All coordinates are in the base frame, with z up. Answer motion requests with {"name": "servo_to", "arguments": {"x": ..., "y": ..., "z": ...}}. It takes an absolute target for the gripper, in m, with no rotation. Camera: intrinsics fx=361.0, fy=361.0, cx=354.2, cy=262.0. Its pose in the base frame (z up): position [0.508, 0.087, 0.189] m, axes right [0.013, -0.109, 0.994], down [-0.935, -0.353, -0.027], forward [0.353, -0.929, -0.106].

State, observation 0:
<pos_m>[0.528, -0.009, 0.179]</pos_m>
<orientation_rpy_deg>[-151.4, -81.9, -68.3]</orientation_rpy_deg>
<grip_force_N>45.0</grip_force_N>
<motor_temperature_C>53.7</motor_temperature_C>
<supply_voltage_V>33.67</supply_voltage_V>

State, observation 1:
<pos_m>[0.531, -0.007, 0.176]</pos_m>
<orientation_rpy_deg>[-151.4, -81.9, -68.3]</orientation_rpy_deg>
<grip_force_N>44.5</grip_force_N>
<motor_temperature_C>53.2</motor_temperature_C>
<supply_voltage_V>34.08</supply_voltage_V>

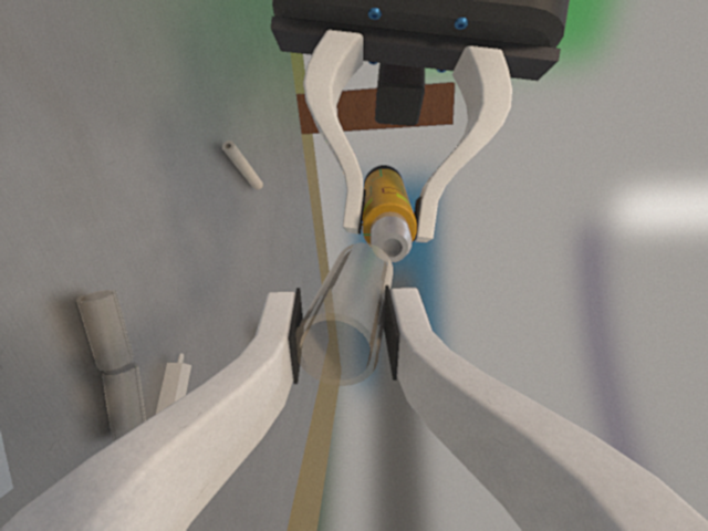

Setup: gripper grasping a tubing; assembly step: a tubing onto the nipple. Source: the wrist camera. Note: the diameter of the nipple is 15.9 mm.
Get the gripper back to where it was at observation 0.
{"name": "servo_to", "arguments": {"x": 0.528, "y": -0.009, "z": 0.179}}
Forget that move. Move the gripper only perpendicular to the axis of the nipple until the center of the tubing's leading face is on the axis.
{"name": "servo_to", "arguments": {"x": 0.531, "y": -0.008, "z": 0.187}}
